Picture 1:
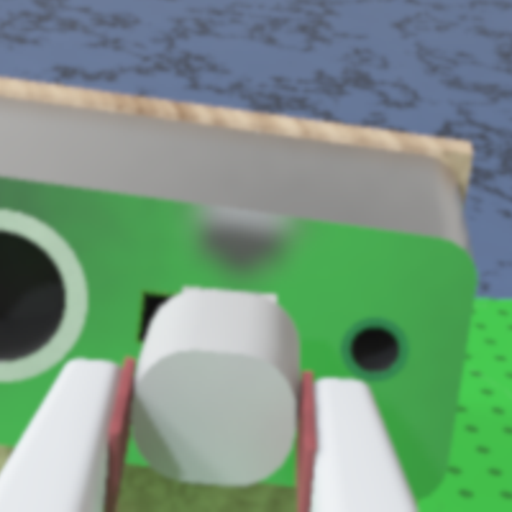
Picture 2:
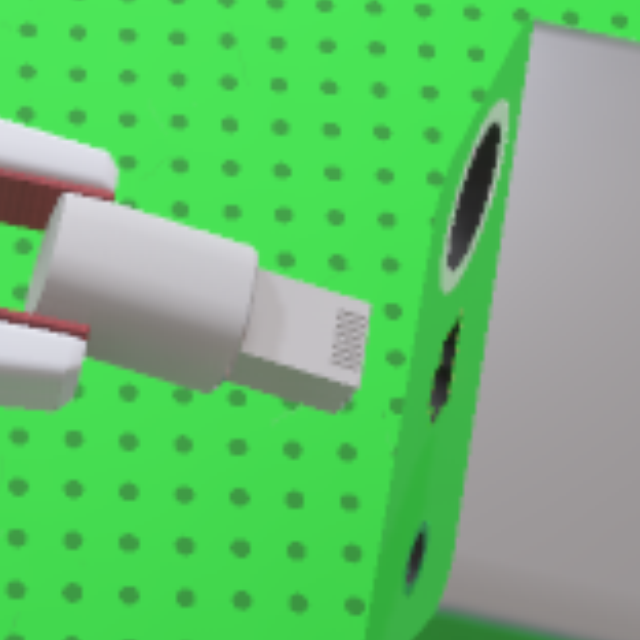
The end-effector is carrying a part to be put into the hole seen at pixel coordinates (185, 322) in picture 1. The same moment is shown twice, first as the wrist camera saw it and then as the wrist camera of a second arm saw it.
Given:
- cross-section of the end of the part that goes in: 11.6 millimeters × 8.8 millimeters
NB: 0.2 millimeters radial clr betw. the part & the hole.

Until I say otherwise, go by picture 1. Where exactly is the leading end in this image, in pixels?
(228, 317)
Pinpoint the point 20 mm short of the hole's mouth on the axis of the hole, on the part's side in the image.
(168, 393)
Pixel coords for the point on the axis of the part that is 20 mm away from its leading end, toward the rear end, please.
(221, 364)
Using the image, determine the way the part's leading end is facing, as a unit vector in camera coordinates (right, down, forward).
[0.00, 0.00, 1.00]
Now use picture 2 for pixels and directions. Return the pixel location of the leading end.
(354, 359)
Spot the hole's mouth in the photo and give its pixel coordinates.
(445, 370)
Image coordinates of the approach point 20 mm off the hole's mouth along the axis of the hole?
(283, 333)
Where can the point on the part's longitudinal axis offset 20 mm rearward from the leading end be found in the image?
(193, 309)
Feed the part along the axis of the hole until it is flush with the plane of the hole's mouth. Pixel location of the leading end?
(458, 383)
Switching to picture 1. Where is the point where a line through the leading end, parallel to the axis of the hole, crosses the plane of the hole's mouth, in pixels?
(235, 278)
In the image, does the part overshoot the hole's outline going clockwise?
No.
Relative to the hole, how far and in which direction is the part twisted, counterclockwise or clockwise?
It's twisted 3° counterclockwise.
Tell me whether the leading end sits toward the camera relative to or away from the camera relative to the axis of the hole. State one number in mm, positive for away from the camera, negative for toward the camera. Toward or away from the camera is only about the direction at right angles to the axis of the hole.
-7.6
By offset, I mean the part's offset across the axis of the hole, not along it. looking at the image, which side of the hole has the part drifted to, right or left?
right
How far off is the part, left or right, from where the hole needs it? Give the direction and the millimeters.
5.3 mm right
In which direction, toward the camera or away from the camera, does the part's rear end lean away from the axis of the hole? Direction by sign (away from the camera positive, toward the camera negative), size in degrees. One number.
-10
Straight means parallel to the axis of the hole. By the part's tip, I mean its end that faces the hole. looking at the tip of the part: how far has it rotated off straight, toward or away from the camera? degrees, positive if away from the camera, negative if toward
+10°
